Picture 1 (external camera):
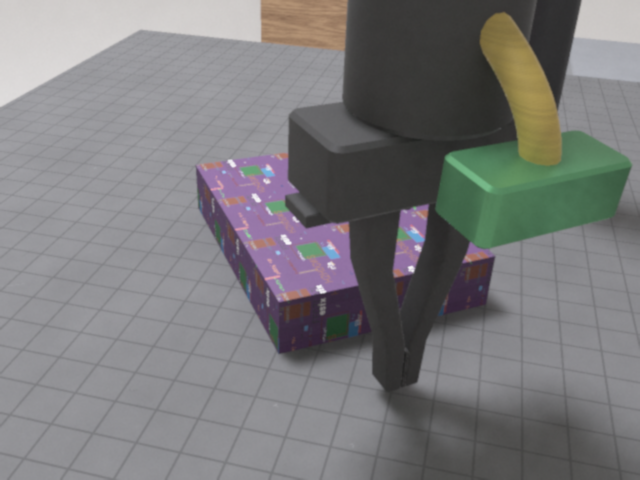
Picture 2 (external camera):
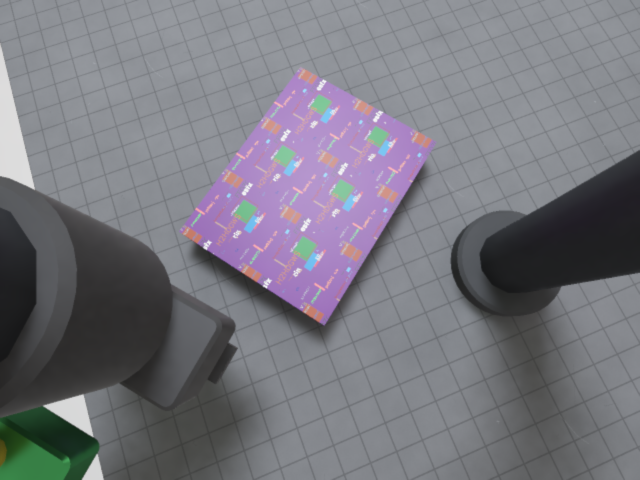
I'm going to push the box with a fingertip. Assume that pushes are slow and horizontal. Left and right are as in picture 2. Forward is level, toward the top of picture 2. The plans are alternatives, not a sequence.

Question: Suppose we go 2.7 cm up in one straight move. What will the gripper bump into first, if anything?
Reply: Nothing

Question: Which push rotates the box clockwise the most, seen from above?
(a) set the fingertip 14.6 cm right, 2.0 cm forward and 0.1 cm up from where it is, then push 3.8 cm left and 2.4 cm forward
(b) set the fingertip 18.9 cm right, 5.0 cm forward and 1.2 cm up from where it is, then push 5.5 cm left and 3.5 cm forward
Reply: (a)

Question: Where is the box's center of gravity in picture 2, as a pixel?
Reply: [311, 193]

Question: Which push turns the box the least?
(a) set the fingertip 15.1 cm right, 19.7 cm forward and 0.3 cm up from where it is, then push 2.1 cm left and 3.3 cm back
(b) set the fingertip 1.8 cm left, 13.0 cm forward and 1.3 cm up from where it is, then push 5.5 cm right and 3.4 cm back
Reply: (a)

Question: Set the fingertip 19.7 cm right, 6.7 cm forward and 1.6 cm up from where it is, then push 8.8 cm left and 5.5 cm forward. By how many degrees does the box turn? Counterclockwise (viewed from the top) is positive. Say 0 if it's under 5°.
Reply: 17

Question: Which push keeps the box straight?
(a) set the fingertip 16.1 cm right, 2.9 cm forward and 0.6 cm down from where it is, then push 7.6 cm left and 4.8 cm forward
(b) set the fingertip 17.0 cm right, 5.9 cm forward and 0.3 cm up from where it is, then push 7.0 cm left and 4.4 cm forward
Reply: (b)

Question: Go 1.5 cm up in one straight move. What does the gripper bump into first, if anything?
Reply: Nothing

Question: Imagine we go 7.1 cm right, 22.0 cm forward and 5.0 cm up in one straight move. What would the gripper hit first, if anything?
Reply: The box

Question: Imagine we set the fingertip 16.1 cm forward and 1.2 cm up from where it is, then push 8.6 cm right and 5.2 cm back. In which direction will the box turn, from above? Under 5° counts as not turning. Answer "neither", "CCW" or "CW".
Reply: neither

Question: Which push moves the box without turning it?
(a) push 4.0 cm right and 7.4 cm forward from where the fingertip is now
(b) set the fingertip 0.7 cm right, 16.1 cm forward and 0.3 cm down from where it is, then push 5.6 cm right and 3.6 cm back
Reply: (b)

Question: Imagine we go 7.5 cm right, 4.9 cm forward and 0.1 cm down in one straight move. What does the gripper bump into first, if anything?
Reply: The box

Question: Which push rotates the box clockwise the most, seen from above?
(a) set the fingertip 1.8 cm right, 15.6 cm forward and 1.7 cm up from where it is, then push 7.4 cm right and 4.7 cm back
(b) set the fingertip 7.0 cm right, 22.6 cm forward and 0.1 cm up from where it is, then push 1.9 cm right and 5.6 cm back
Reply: (b)
